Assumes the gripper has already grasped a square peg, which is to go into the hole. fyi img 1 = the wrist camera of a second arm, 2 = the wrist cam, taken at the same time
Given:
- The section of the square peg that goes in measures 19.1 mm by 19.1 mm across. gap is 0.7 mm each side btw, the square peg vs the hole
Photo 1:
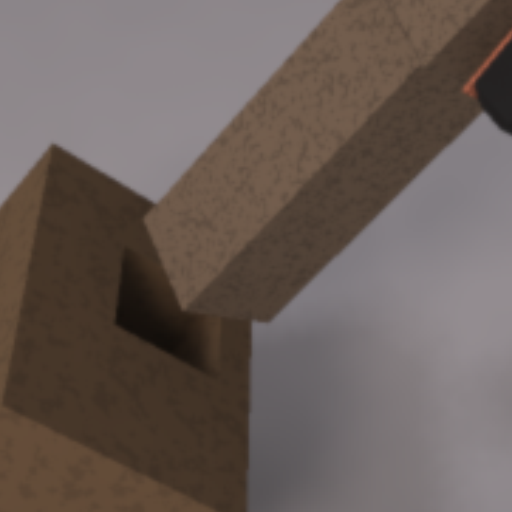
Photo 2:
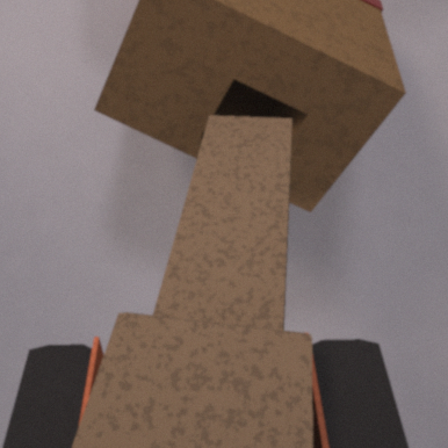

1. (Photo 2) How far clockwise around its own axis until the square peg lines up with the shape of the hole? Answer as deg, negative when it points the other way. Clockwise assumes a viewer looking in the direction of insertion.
28
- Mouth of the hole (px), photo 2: (252, 126)
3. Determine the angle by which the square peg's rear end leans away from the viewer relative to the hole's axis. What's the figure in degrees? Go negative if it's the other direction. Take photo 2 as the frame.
0
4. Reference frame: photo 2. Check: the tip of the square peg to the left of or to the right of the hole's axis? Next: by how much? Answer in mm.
0.5 mm right
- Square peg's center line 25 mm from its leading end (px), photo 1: (299, 174)
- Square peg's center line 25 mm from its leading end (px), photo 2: (240, 221)
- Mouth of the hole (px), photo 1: (170, 312)
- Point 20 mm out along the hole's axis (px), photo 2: (244, 174)
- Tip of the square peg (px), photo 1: (206, 271)
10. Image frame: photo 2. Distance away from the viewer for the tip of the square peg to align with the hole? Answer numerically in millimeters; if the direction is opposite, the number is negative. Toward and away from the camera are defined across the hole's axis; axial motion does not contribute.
0.0
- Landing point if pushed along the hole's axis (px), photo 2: (254, 126)
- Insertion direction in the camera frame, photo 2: [0.20, -0.50, 0.84]
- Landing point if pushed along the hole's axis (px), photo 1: (169, 310)
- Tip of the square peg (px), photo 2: (250, 150)
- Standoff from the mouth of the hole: 10.6 mm
